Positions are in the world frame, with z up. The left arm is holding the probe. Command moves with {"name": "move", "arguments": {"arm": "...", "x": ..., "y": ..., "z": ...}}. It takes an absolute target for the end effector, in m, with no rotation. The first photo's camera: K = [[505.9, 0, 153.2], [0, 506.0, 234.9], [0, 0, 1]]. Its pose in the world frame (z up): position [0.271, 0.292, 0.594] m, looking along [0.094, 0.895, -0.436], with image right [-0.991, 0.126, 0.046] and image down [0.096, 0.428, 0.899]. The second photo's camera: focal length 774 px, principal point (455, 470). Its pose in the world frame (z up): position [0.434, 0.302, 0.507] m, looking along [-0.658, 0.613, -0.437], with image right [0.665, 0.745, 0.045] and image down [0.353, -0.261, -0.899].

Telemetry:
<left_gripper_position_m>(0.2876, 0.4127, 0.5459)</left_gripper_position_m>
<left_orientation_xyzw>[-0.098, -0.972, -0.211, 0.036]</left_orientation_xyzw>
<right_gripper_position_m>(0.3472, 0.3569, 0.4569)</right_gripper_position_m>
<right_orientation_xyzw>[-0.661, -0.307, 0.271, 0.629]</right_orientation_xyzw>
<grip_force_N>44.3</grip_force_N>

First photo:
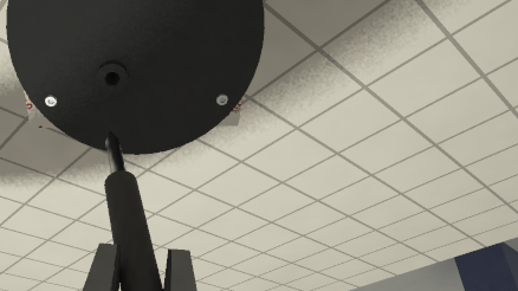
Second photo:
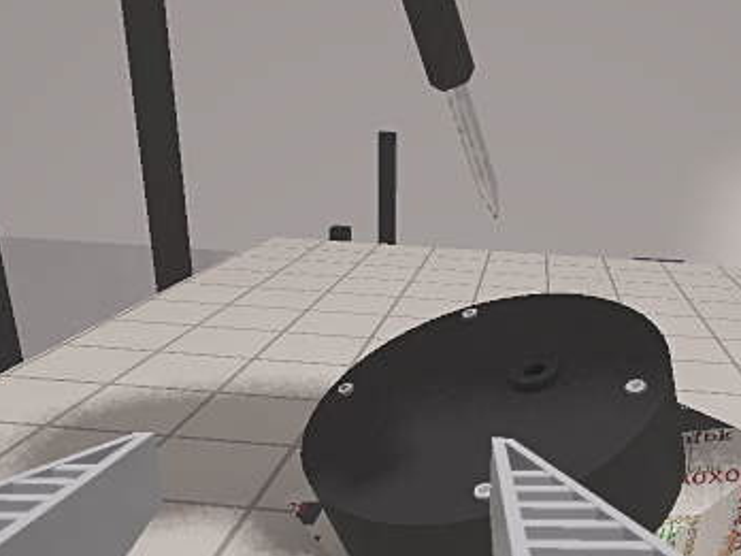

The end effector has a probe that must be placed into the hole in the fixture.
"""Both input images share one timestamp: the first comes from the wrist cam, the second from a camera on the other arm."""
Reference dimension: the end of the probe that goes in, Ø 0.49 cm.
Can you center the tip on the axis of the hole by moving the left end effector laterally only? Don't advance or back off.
{"name": "move", "arguments": {"arm": "left", "x": 0.2868, "y": 0.4119, "z": 0.5455}}
